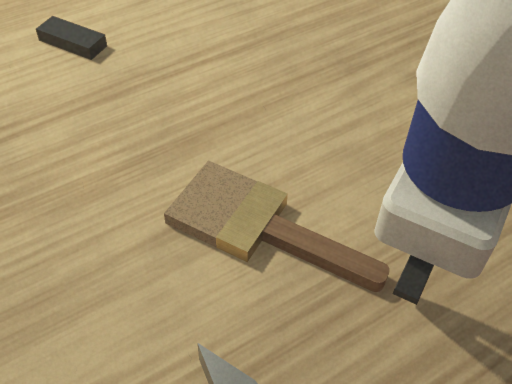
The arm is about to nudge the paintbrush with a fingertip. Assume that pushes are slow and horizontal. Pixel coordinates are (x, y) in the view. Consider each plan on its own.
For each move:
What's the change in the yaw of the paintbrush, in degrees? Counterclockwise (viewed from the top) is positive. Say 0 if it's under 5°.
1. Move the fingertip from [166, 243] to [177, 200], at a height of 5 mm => -16
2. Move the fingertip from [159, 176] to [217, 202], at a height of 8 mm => 0
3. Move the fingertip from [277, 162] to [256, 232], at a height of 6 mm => 0
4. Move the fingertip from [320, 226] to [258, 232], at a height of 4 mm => -16
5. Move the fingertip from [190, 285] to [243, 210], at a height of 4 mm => -22
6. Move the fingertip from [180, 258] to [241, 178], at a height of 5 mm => -38
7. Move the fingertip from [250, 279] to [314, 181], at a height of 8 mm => 49
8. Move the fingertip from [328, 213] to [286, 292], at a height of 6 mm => -37
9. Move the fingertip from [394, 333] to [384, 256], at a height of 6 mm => 11
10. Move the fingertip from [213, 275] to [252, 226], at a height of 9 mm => 0
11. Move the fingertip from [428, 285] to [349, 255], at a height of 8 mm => 0
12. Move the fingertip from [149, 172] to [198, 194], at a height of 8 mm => 0
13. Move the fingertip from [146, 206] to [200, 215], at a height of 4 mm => 0
